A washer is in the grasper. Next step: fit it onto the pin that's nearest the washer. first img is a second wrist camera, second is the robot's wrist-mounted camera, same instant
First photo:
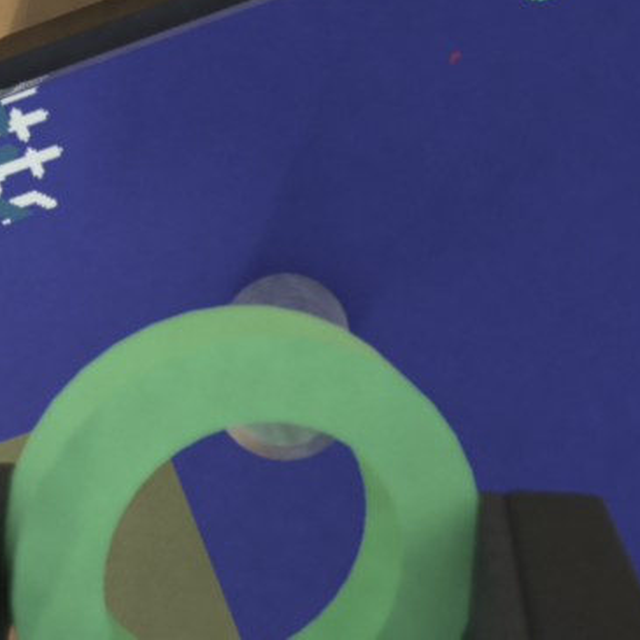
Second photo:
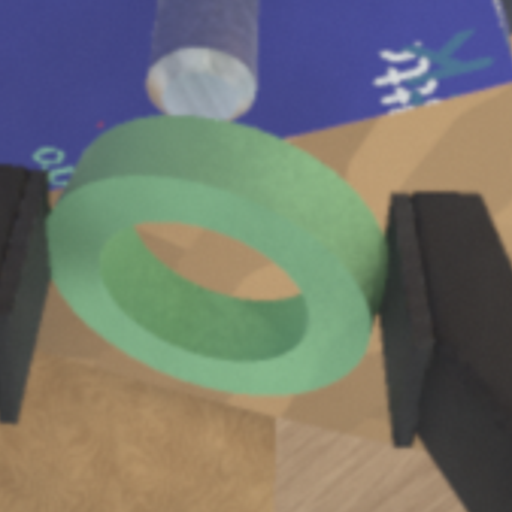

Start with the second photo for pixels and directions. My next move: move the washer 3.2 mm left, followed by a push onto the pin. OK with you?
No. Tilt the washer's tail end 15.1° right, pivoting on its leading end. Then make that move, and slide it straight on.
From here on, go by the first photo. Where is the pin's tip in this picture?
[285, 397]
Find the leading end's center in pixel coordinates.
[229, 523]
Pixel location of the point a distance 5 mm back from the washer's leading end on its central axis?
[249, 557]
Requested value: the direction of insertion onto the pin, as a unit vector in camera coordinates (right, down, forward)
[-0.02, -0.12, 0.99]
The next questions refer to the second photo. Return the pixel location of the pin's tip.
[200, 99]
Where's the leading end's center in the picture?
[228, 233]
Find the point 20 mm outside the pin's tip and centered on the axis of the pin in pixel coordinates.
[186, 270]
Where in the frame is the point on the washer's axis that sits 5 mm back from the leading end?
[209, 279]
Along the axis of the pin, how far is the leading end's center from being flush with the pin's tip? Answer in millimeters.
17.7 mm
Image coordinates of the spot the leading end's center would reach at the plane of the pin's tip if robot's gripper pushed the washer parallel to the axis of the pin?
[235, 83]
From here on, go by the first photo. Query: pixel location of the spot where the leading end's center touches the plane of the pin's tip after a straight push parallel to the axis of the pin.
[237, 428]
